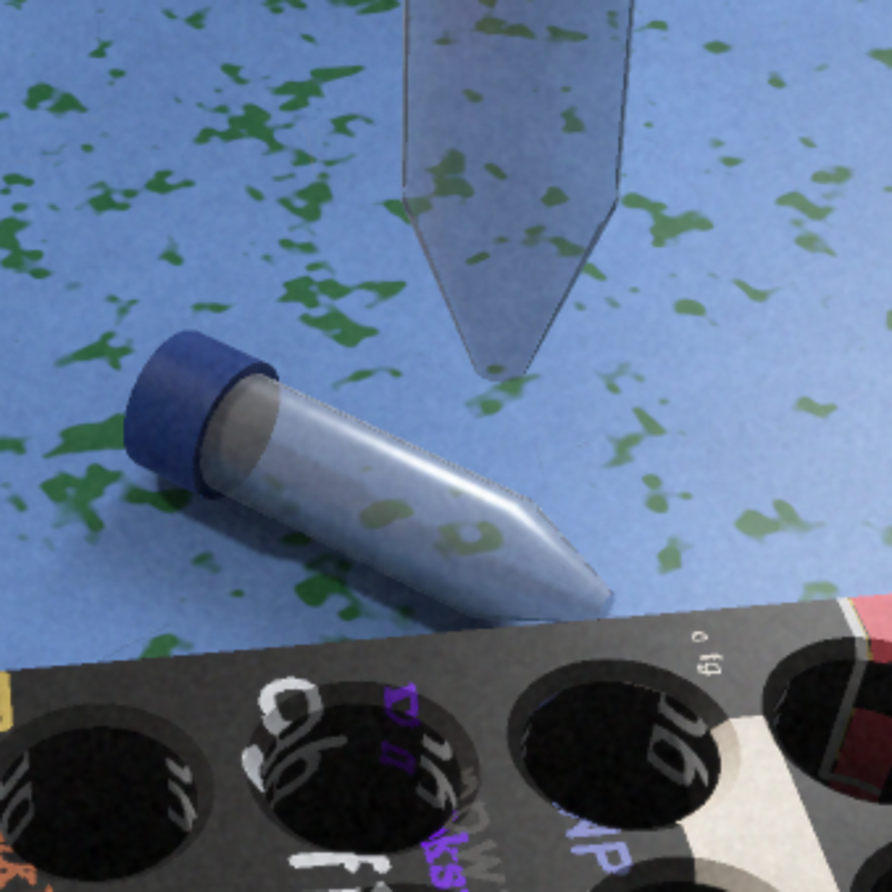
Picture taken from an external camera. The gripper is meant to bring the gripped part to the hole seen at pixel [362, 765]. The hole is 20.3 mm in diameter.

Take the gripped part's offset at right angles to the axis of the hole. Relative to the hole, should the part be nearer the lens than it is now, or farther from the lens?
Nearer

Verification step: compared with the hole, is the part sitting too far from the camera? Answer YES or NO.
YES

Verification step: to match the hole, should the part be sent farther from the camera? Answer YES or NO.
NO

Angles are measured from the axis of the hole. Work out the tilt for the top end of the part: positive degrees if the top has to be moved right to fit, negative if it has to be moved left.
+4°

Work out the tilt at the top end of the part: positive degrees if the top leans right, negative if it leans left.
-4°

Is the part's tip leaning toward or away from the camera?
It's leaning toward the camera.

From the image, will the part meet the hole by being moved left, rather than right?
Yes

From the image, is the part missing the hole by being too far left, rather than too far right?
No

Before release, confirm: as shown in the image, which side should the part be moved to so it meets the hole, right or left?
Left
